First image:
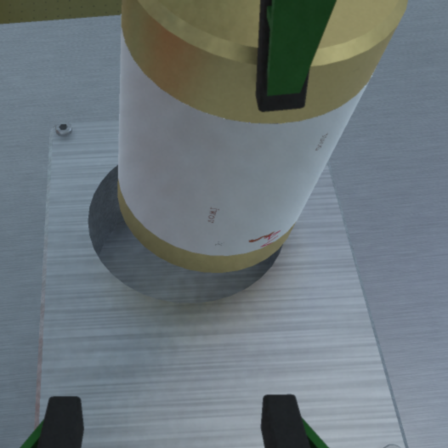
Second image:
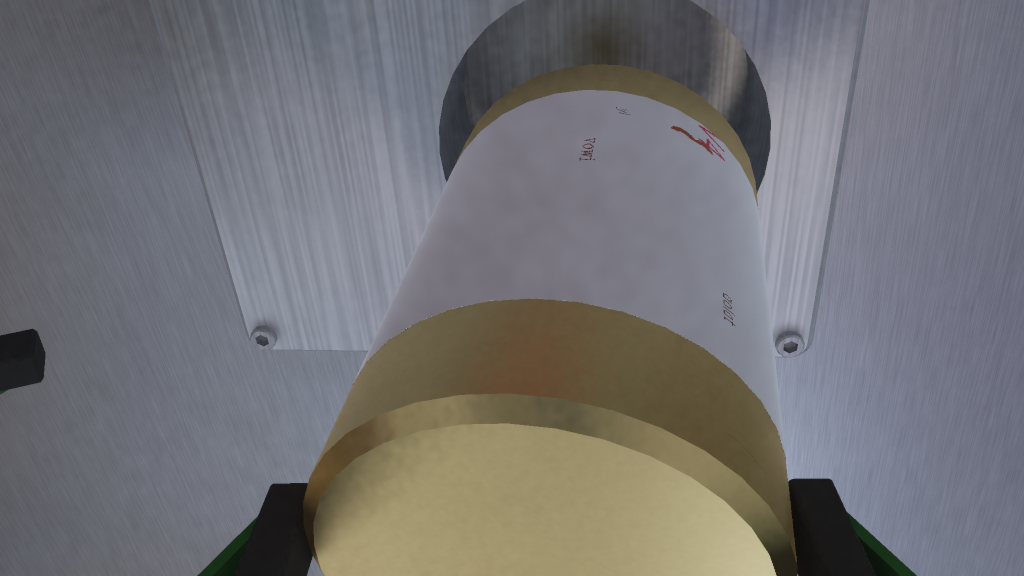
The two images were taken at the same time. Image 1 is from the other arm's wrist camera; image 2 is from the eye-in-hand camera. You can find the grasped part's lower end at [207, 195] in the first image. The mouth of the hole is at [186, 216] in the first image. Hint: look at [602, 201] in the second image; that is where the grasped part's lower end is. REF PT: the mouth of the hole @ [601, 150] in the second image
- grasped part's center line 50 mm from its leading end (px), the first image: [236, 80]
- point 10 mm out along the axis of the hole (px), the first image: [187, 197]
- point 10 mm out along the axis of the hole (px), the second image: [600, 172]
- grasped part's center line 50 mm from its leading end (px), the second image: [571, 380]
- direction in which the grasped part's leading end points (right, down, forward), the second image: [0.17, -0.60, 0.78]
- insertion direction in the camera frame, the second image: [0.10, -0.55, 0.83]
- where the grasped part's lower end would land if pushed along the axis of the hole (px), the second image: [602, 179]
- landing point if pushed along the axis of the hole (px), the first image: [205, 214]

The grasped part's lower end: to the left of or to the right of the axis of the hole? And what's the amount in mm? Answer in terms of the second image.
right, 0.5 mm

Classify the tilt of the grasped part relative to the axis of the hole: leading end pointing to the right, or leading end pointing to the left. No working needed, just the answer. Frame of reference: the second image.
right

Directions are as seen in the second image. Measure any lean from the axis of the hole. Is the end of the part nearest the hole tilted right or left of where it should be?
right

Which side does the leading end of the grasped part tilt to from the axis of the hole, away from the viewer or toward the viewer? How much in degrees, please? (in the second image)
toward, 4 degrees

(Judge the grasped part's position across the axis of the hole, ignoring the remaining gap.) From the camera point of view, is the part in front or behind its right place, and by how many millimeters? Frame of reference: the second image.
Behind, 6.2 mm

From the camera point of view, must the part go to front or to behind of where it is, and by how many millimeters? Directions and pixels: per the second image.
To front, 6.2 mm

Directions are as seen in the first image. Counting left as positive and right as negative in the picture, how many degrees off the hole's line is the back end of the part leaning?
-5°
